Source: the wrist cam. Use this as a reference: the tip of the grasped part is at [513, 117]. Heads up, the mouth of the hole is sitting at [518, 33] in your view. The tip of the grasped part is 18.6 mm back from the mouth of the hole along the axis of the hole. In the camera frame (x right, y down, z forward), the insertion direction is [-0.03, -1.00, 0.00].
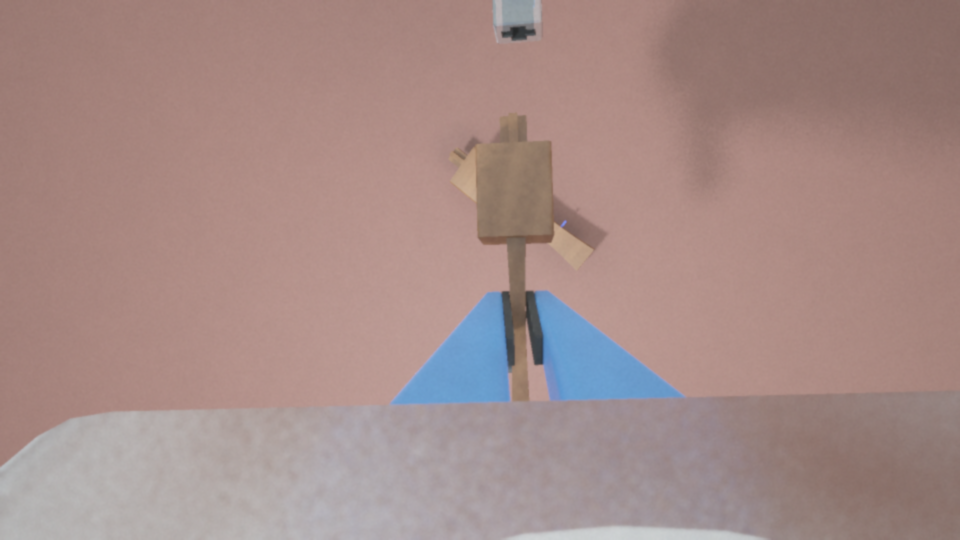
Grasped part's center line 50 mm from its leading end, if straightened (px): [519, 330]

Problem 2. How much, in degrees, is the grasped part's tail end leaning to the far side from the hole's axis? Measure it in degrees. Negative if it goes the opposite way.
-3

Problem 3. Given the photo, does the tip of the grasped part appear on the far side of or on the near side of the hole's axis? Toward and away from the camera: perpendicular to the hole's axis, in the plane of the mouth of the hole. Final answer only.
Far side

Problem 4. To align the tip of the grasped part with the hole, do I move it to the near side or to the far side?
Near side

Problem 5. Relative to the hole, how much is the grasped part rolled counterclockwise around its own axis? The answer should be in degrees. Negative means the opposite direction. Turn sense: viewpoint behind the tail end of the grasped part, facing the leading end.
-2
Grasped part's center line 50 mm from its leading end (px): [518, 331]

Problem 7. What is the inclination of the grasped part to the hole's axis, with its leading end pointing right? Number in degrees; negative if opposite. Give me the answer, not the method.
0
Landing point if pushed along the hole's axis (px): [510, 37]
